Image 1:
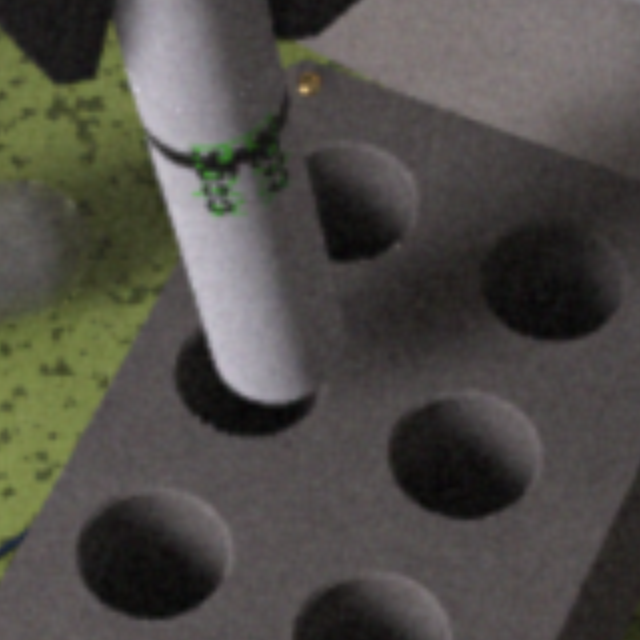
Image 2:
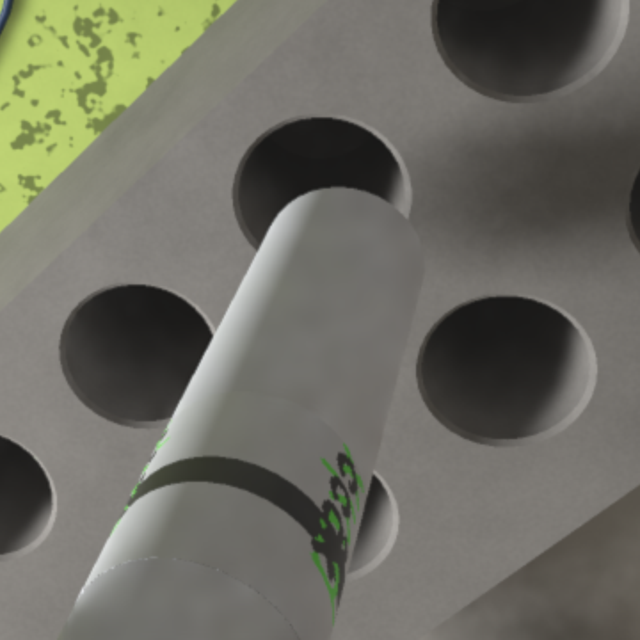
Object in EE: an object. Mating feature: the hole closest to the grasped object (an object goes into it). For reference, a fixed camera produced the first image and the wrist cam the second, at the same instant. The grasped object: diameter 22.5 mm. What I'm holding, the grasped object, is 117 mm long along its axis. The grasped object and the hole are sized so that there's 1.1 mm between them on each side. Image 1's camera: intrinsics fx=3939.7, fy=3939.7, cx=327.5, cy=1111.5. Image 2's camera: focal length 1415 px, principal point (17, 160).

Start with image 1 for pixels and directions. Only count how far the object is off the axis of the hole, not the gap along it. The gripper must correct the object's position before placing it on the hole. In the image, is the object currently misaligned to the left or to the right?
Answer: To the right
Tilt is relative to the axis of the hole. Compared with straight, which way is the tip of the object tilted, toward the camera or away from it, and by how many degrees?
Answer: Away from the camera, 5°
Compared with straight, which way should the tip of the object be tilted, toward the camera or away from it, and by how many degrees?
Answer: Toward the camera, 5°
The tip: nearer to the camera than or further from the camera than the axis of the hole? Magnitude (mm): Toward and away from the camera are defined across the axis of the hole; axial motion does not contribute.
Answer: nearer, 2.9 mm
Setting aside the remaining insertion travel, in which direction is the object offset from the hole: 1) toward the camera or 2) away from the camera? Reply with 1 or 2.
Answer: 1
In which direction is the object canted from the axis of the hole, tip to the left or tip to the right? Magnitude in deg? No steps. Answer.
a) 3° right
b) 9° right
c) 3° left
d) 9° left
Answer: b
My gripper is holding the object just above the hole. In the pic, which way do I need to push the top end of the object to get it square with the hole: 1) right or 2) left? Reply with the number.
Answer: 1
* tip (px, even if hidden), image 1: (280, 345)
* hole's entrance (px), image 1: (251, 373)
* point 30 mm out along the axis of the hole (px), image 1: (252, 267)
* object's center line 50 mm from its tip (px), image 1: (236, 184)
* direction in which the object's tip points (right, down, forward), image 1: [0.13, 0.32, 0.94]
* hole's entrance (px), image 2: (320, 196)
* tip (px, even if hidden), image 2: (344, 257)
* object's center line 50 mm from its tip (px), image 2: (273, 441)
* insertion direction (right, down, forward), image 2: [0.19, -0.33, 0.92]
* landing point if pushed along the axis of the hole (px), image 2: (343, 225)
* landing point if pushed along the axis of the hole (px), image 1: (279, 388)
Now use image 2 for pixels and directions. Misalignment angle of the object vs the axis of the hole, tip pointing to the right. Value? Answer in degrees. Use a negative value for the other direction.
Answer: 10
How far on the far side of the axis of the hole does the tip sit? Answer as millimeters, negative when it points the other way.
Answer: 4.7
